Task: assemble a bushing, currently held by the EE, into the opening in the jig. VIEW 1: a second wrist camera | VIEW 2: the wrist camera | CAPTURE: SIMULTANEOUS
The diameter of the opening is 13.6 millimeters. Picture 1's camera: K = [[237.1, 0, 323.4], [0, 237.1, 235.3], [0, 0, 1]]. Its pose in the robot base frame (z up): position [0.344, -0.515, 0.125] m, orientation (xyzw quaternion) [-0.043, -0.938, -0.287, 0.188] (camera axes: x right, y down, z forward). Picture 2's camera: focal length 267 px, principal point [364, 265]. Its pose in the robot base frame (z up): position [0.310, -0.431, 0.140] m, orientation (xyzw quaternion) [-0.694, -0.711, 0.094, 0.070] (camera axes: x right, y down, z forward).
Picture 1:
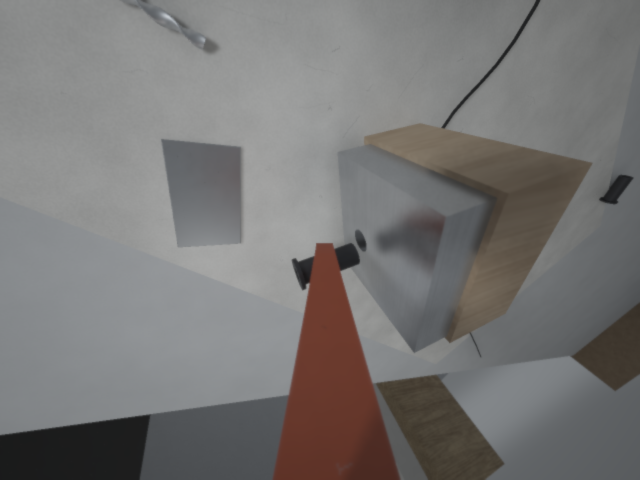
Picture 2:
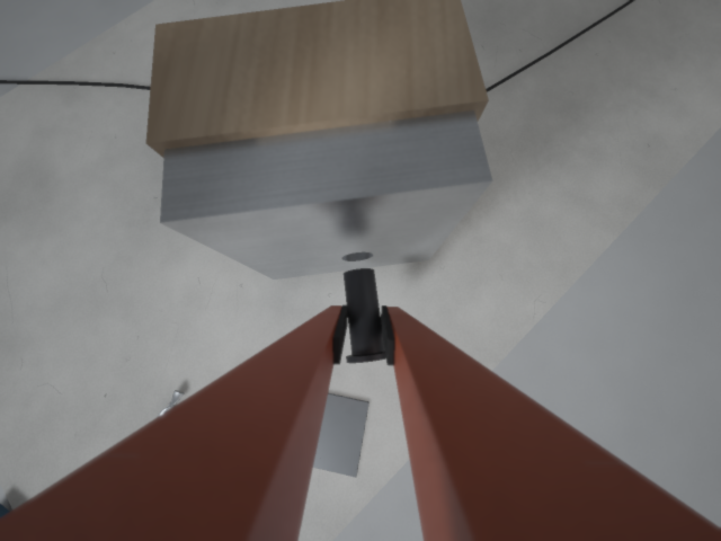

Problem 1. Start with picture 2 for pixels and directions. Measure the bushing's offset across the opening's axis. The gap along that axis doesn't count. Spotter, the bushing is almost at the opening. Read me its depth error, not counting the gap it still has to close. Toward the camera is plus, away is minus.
+8.2 mm

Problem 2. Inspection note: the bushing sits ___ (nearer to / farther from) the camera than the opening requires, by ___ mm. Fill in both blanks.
Nearer to, 8.2 mm
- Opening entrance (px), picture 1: [360, 240]
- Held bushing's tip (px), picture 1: [354, 253]
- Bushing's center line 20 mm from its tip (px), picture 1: [319, 266]
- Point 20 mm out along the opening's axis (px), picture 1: [328, 251]
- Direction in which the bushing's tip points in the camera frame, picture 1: [0.92, -0.31, 0.24]
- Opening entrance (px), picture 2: [357, 257]
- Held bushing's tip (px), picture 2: [358, 272]
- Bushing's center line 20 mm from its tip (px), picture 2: [365, 324]
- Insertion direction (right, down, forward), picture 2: [-0.12, -0.97, 0.23]
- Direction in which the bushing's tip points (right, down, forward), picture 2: [-0.12, -0.97, 0.23]
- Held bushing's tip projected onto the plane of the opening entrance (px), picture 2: [356, 251]
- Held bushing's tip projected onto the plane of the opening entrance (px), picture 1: [368, 248]

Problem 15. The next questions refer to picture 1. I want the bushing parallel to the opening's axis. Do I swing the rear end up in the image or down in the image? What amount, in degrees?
0°
